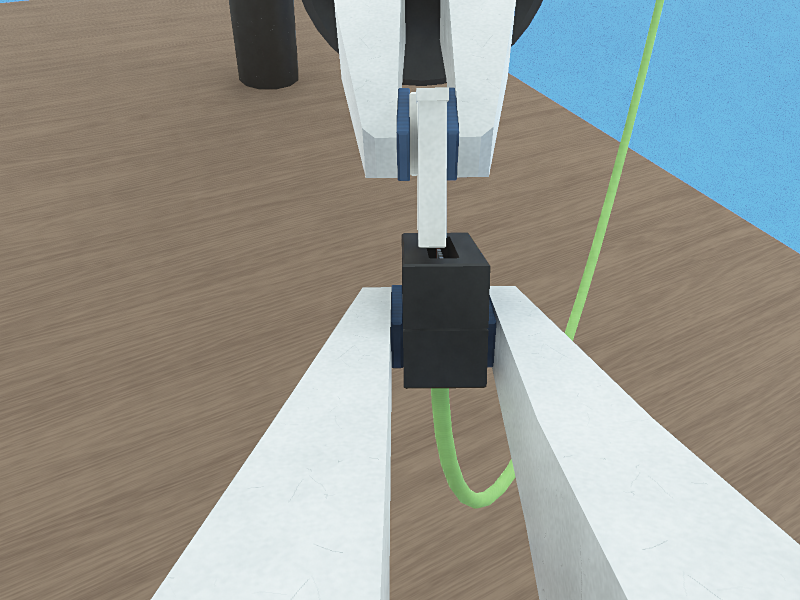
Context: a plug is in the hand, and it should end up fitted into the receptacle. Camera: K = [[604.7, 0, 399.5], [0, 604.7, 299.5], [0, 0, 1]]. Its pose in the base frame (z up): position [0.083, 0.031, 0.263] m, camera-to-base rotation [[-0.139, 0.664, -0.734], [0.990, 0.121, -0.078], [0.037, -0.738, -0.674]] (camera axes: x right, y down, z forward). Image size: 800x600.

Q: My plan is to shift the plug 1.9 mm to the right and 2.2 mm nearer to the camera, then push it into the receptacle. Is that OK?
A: No. That move goes the wrong way. Move the plug 1.9 mm to the right and 2.2 mm further from the camera. Then guide it straight in.
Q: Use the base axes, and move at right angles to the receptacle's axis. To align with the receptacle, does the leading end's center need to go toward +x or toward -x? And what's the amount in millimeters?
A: 2.1 mm -x
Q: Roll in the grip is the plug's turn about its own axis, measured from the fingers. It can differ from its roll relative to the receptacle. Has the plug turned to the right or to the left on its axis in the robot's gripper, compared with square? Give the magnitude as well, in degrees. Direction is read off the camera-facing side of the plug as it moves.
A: 0°
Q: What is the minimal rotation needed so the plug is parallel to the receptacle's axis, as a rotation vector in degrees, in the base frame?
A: [0, 1, 0]
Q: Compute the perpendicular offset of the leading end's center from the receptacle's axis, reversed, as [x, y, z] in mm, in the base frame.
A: [-2.1, 1.8, -0.8]
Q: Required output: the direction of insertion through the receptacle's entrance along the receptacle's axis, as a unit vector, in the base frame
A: [0.44, 0.10, -0.89]
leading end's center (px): (430, 238)
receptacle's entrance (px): (440, 246)
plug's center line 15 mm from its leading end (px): (430, 160)
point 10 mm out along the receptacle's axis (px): (440, 196)
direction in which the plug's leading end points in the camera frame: [0.01, 0.97, 0.26]
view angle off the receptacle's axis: 79°
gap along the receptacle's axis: 2.1 mm
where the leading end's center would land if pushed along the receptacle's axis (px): (430, 248)
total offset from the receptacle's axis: 2.9 mm
